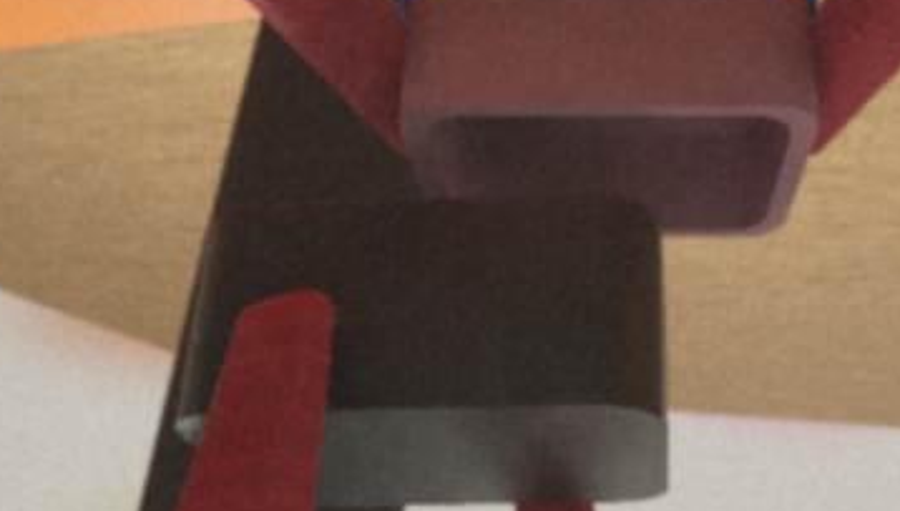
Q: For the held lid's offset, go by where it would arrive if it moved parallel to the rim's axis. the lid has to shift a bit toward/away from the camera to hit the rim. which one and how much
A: toward, 5.4 mm
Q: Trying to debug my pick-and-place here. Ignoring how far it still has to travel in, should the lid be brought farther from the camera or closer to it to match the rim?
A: Closer
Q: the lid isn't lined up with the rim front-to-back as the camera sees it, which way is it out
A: back, away from the camera
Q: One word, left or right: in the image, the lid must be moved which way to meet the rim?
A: right
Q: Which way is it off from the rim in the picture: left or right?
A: Left
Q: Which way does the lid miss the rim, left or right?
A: left
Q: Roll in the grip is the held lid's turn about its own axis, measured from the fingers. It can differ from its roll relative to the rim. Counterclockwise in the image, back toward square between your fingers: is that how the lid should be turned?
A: Yes
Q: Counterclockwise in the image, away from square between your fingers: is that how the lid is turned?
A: No
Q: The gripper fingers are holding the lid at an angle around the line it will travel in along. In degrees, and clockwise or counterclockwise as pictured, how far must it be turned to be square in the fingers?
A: 25 degrees, counterclockwise
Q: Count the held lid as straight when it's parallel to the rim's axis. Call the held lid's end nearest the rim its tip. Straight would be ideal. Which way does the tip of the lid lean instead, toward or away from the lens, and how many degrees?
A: Away from the lens, 4°
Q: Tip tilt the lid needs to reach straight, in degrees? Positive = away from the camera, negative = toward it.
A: -4°
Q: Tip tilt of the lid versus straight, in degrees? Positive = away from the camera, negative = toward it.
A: +4°
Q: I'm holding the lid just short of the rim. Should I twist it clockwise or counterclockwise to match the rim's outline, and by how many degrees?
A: Clockwise, 4 degrees.
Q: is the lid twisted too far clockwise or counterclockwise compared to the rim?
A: counterclockwise
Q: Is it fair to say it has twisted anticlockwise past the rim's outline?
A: Yes
